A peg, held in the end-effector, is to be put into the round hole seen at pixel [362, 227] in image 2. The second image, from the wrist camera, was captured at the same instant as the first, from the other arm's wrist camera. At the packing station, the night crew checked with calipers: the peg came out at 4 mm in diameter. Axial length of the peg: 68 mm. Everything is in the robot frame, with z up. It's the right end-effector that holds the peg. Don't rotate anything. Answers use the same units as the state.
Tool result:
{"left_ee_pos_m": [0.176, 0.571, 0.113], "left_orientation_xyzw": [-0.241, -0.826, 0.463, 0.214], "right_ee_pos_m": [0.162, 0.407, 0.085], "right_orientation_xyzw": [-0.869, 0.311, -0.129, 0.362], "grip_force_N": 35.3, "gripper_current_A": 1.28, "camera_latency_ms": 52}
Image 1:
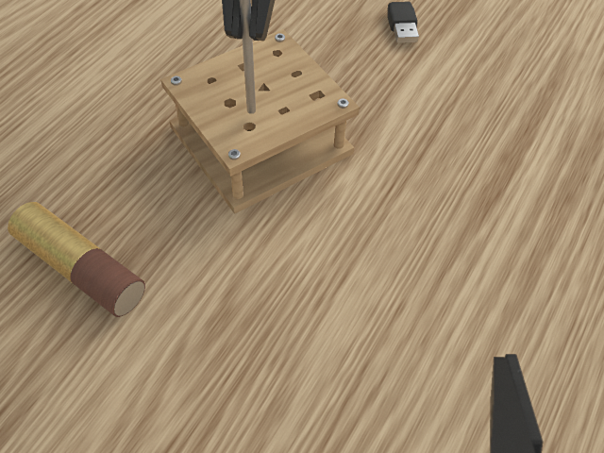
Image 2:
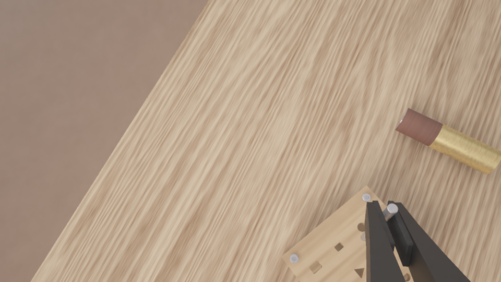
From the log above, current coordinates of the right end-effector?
[0.162, 0.407, 0.085]
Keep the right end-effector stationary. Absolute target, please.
[0.162, 0.407, 0.085]
